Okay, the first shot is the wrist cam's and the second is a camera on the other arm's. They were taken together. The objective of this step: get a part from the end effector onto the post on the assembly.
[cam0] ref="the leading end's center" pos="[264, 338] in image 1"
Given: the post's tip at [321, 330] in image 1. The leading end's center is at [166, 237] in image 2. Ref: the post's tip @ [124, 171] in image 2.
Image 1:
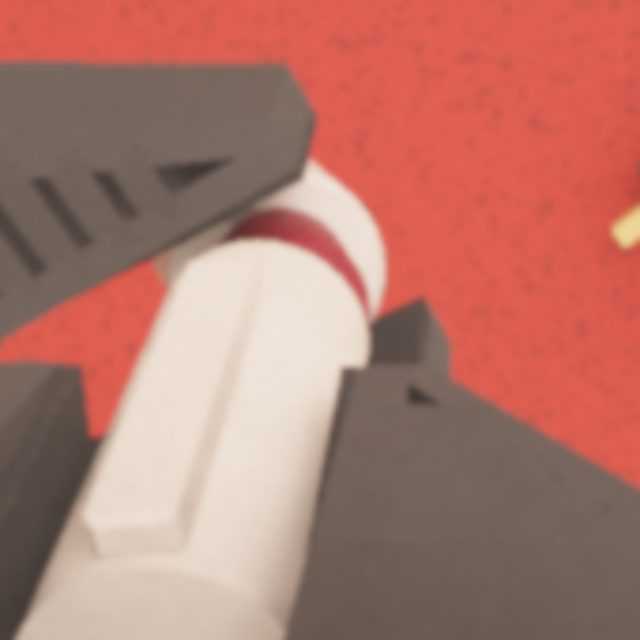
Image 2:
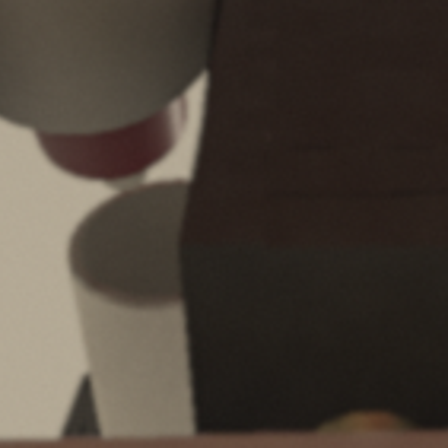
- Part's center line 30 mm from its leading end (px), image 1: [203, 548]
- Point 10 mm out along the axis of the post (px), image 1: [350, 368]
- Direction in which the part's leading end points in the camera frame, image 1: [0.01, -0.50, 0.86]
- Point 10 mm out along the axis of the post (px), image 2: [141, 240]
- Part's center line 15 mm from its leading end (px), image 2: [187, 379]
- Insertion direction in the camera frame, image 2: [-0.03, -0.64, -0.77]
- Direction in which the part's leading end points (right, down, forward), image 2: [-0.06, -0.85, -0.53]
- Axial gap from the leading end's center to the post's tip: 3.2 mm
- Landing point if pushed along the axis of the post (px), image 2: [161, 214]
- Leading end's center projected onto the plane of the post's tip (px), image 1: [256, 326]
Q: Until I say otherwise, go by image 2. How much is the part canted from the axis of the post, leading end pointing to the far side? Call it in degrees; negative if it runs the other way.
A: 18
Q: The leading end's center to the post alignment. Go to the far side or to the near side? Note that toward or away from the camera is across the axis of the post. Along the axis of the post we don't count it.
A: Far side
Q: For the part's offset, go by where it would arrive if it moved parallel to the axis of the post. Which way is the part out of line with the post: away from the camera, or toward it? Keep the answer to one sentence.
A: It is out of line toward the camera.
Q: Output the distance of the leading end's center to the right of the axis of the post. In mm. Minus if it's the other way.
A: 2.0
